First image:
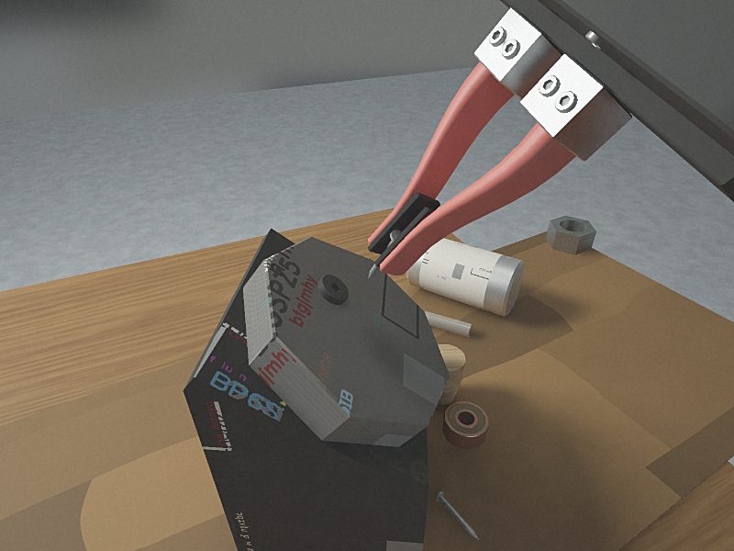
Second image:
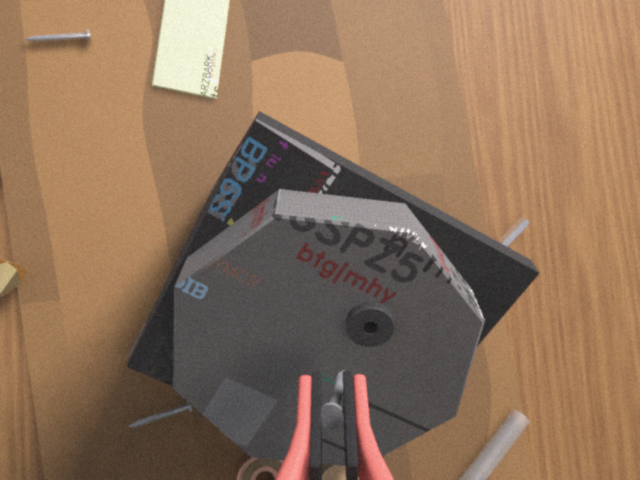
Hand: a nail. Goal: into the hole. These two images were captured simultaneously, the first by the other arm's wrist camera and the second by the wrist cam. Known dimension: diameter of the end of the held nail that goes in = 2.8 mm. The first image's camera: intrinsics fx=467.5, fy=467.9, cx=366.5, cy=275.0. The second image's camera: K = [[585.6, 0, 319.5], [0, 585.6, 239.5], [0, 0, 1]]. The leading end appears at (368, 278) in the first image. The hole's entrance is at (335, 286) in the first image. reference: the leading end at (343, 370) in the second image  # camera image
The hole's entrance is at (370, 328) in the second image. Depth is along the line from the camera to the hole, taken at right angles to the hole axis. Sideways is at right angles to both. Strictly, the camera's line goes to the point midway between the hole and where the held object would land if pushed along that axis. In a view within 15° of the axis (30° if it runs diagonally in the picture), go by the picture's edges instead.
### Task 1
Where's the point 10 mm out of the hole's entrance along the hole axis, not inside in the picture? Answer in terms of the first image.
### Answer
(348, 272)
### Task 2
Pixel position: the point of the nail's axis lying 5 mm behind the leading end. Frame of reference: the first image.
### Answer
(373, 271)
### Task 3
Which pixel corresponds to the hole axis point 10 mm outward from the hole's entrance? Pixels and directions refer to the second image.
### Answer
(373, 348)
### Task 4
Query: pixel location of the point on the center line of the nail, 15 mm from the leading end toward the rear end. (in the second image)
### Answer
(337, 392)
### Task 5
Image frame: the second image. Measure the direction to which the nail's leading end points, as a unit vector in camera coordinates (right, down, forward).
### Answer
[0.15, -0.16, 0.98]
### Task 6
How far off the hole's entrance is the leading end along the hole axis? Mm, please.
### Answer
17 mm
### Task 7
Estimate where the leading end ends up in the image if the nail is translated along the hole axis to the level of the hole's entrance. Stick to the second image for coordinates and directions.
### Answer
(342, 334)
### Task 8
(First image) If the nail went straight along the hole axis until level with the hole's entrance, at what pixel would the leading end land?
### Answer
(345, 303)
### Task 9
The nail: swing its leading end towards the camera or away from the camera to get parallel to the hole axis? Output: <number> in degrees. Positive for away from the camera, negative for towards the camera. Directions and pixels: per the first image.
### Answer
-19
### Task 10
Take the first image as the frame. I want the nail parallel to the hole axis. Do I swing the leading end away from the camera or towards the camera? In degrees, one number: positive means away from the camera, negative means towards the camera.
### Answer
-19
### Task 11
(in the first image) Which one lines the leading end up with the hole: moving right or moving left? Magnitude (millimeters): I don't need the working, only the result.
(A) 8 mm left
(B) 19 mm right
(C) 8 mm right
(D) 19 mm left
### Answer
A
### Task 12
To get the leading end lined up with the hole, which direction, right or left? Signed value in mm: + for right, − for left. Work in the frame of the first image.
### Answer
-8
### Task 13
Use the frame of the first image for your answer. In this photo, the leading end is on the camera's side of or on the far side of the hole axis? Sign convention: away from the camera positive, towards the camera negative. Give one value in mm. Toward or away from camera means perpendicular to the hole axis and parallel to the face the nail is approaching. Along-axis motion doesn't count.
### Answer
-4
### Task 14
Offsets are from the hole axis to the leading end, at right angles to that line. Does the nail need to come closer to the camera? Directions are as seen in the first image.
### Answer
No.
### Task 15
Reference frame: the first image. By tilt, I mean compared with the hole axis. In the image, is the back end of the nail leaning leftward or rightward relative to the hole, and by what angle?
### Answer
Leftward, 6°
